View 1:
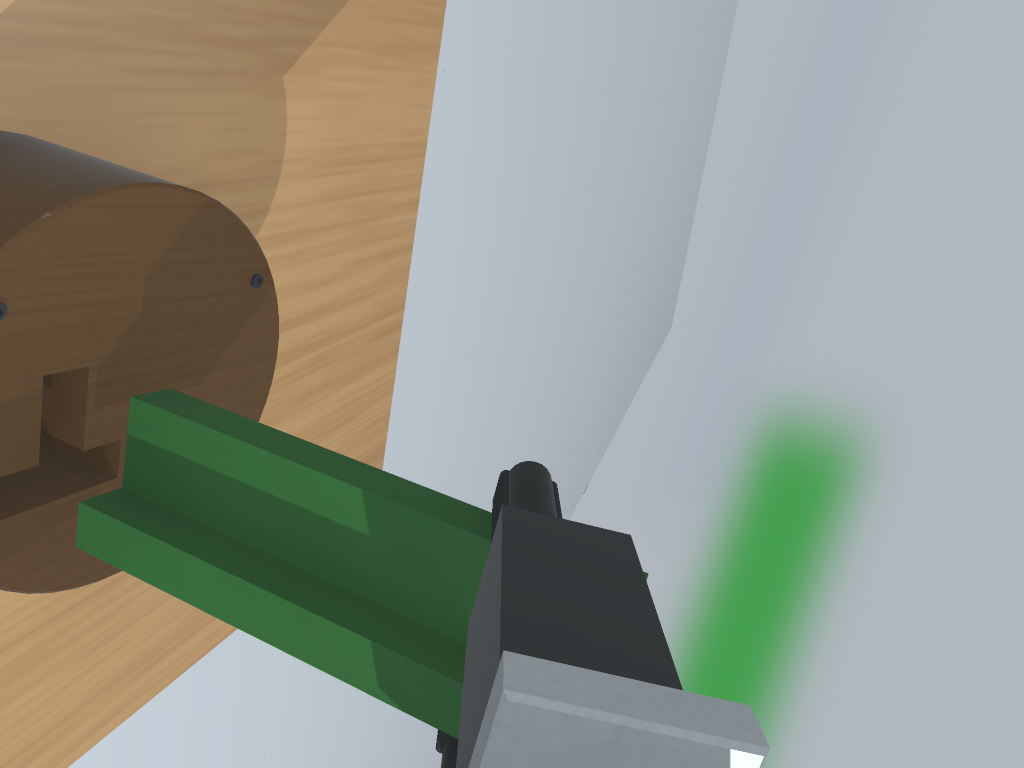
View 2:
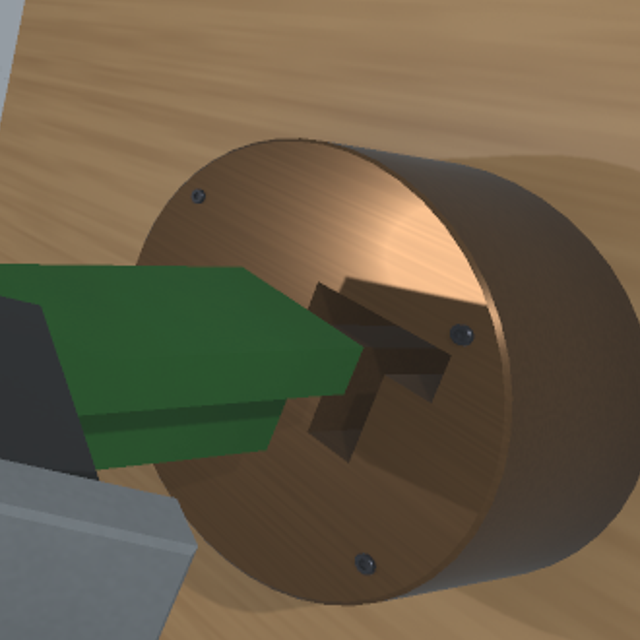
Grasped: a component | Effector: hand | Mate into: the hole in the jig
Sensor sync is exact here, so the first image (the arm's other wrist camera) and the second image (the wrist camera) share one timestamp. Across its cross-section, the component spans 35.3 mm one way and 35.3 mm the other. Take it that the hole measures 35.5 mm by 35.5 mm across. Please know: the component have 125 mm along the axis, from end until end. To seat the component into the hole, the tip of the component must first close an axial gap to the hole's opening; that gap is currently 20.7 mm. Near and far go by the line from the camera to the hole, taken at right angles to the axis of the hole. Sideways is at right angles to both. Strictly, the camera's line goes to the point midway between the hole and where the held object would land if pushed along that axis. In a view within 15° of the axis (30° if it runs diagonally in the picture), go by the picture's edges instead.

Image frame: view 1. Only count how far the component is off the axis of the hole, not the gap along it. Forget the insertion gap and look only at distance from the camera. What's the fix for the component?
Move it toward the camera.
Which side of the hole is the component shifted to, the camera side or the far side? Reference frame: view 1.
The far side, 5 mm.
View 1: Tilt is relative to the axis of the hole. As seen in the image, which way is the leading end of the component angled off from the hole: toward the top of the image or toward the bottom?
bottom
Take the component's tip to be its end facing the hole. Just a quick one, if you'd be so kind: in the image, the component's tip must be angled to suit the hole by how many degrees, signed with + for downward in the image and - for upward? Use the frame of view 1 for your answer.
-2°
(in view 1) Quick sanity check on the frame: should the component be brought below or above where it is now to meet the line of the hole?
Below
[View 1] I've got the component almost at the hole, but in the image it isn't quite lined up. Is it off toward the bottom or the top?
top
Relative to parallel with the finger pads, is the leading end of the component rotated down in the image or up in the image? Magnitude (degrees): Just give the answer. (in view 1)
down, 2 degrees
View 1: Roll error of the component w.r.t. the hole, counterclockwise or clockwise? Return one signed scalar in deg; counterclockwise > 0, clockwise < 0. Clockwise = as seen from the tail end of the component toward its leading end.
-3
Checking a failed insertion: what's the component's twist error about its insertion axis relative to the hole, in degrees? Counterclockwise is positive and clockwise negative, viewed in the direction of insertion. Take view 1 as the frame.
-3°
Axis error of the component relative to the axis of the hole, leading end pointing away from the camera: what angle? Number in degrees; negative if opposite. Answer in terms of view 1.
+1
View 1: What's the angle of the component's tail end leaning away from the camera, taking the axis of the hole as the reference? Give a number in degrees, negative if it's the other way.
-1
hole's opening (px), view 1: [62, 436]
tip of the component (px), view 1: [144, 458]
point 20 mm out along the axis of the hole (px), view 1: [121, 465]
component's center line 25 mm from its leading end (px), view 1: [222, 492]
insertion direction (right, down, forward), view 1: [-0.89, -0.33, 0.31]
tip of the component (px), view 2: [272, 370]
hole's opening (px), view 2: [353, 382]
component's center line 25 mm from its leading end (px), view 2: [192, 375]
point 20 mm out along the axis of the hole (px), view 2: [295, 383]
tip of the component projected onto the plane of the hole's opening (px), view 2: [331, 370]
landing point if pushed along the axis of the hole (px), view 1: [84, 429]
